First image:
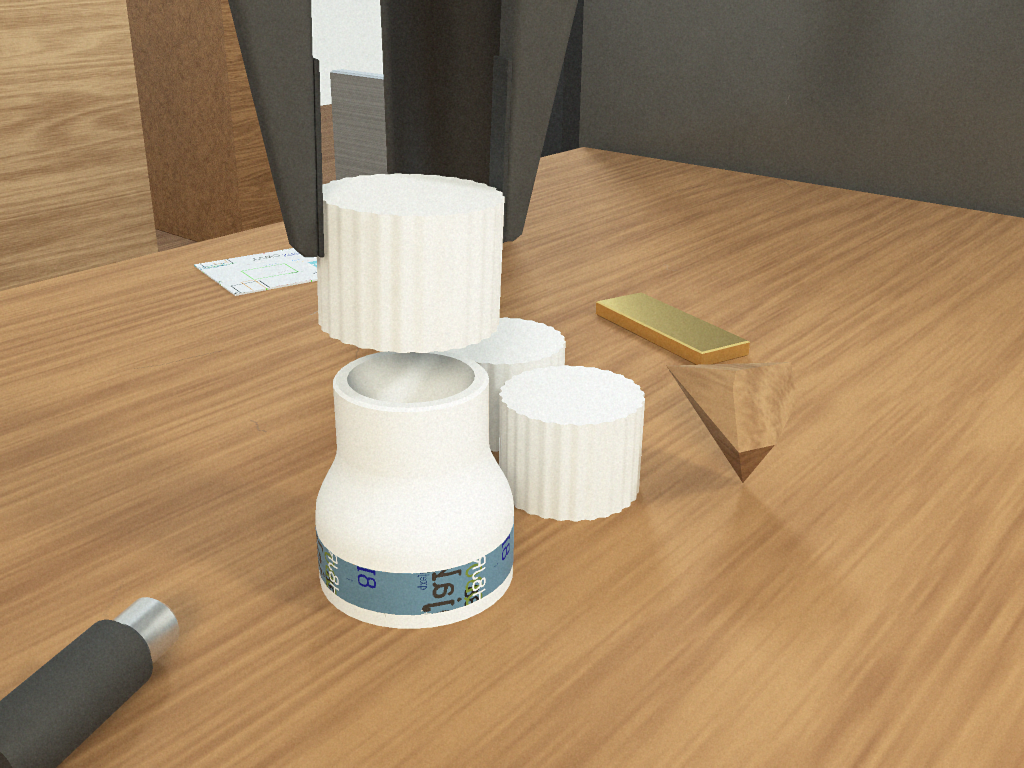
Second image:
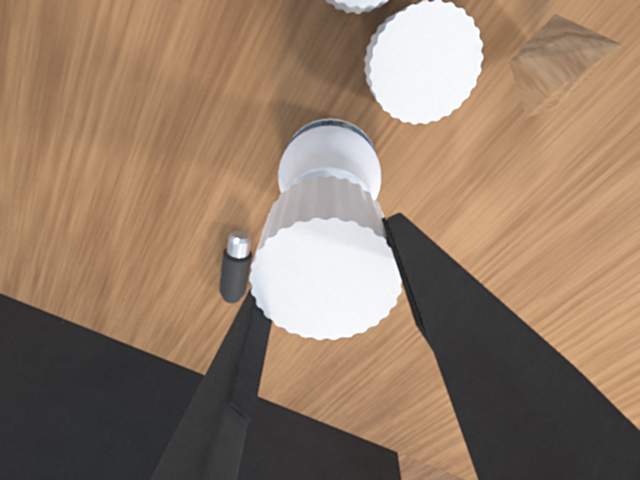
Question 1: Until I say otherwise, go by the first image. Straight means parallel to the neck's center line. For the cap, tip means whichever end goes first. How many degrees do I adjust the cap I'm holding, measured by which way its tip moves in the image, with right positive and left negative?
2.1°

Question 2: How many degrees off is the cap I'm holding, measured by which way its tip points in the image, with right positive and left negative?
-2.1°
